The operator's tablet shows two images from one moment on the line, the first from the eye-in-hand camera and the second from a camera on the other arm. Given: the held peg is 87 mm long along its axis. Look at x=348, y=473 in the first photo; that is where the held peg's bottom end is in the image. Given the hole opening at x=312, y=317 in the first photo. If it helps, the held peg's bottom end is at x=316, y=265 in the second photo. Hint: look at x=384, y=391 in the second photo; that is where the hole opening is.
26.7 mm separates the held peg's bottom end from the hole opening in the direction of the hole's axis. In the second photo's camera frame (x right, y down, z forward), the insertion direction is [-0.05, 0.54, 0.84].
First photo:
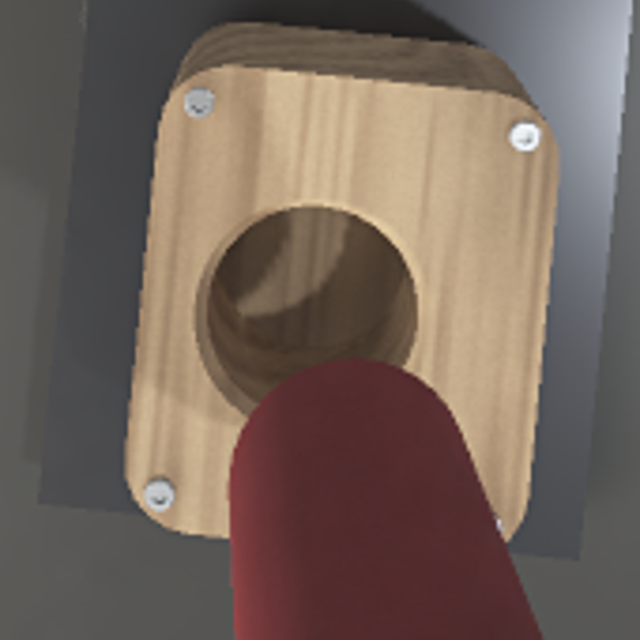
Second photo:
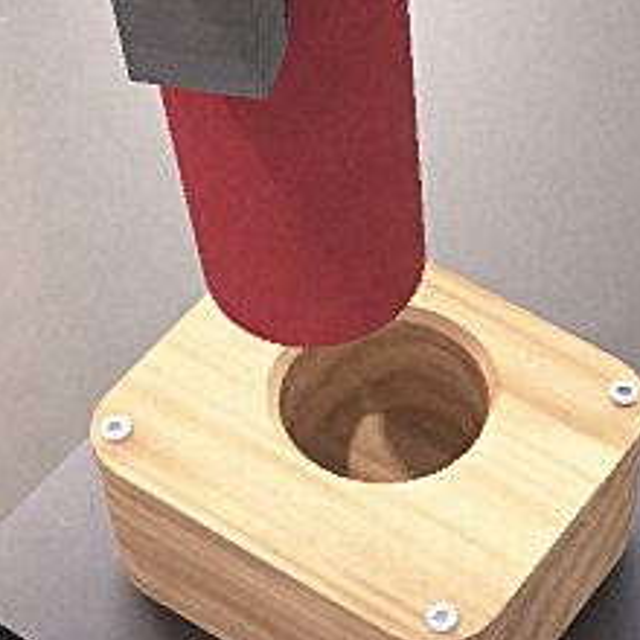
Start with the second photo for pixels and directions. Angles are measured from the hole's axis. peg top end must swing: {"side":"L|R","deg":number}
{"side":"R","deg":3}
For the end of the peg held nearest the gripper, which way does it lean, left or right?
left
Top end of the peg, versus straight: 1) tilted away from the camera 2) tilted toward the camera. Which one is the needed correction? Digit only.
1
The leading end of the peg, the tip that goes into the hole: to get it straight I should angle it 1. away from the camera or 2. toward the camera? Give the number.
2
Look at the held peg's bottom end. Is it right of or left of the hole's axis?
left
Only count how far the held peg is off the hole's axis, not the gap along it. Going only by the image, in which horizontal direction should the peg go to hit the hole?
Rightward
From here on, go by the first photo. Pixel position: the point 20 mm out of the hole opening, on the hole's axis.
x=313, y=386
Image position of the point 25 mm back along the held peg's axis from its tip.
x=377, y=609
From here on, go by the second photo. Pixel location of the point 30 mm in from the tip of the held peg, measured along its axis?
x=291, y=105
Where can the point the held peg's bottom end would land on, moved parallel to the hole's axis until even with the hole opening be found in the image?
x=325, y=392
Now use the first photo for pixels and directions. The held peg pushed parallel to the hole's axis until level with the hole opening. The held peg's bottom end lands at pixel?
x=342, y=368
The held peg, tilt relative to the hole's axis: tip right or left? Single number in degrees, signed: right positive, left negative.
-5
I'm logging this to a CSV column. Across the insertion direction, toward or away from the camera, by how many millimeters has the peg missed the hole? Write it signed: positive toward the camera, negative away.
-7.4
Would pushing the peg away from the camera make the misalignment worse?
Yes
